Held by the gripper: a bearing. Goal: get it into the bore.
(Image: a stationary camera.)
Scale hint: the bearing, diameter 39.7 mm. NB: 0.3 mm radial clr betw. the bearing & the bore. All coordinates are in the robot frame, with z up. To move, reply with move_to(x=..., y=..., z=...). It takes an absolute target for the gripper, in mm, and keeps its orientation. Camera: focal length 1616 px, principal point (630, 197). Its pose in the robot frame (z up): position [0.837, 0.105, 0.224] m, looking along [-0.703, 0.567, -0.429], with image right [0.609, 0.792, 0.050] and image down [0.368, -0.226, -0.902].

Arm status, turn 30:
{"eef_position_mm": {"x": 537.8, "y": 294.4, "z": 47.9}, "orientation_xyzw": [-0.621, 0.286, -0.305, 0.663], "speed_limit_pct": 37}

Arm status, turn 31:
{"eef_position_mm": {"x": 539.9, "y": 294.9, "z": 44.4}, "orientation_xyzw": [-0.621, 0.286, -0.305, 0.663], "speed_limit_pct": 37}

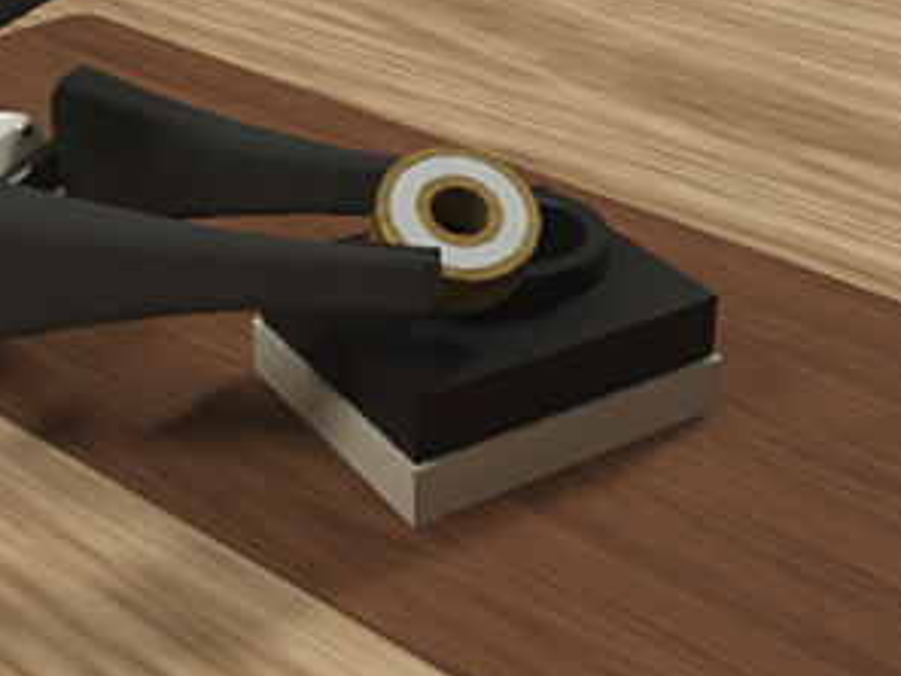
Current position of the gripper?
{"x": 539.9, "y": 294.9, "z": 44.4}
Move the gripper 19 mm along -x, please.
move_to(x=520.9, y=294.9, z=44.4)
